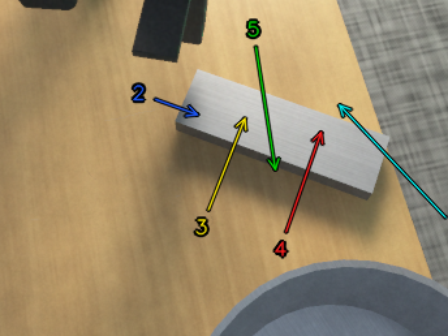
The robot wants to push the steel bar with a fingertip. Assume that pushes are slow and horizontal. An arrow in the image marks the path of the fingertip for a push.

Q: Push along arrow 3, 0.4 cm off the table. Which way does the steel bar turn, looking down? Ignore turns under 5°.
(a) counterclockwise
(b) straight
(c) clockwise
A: c
